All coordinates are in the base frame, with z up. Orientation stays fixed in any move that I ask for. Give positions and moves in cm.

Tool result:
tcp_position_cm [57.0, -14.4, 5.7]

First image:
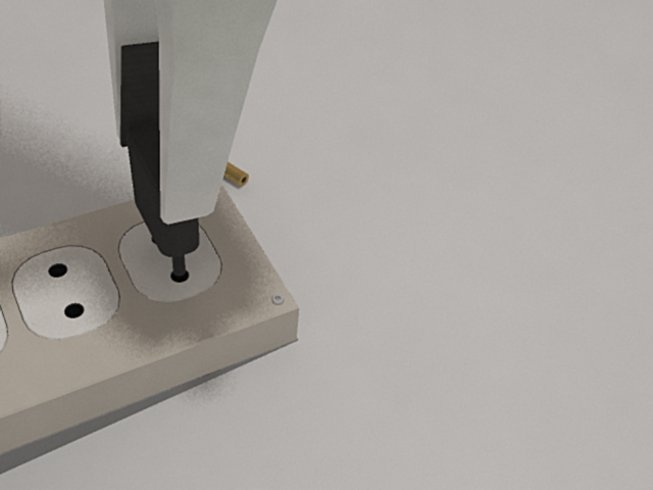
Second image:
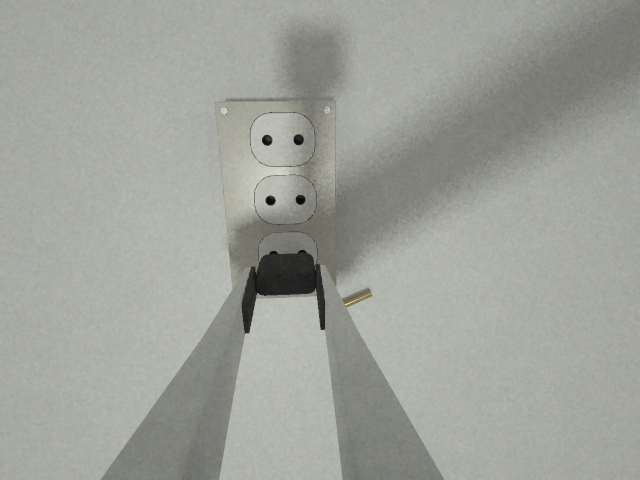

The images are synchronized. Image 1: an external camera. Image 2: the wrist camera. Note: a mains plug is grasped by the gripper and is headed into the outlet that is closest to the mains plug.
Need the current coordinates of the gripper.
[57.0, -14.4, 5.7]

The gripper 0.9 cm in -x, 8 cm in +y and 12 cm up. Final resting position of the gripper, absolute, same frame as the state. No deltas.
[56.1, -6.4, 17.7]
